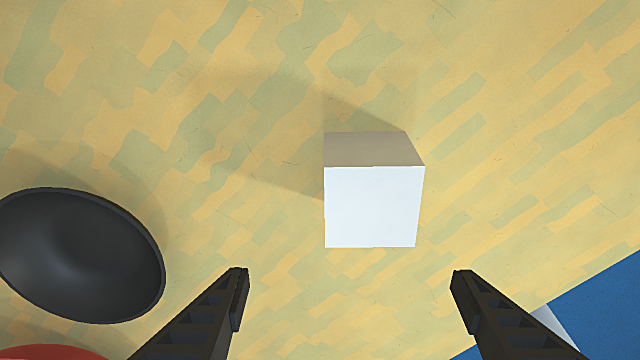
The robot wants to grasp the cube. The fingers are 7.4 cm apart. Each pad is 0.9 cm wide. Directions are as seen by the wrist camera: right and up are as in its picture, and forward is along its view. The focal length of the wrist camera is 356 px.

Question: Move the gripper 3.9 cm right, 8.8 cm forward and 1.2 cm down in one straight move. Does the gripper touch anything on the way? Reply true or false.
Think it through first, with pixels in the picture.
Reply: Path of the gripper's tip: (349, 277) to (402, 257)
Height above the table: 10.6 cm to 3.3 cm
Nothing is in the way.
Answer: false
